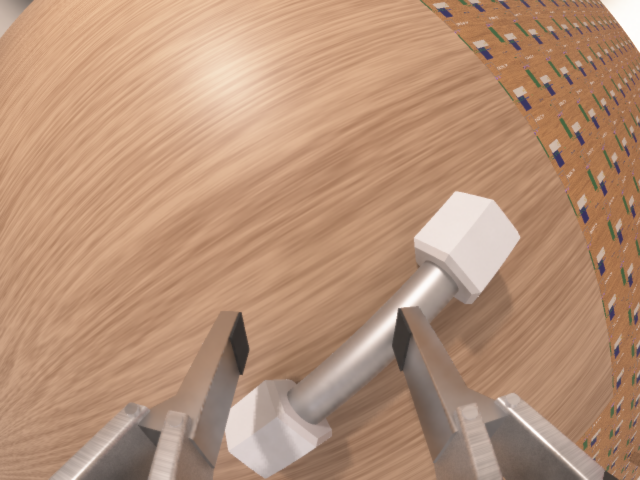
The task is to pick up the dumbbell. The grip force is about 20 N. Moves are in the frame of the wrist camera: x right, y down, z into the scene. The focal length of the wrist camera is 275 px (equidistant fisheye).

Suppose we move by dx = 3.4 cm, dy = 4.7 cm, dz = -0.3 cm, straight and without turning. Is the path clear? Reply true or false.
false
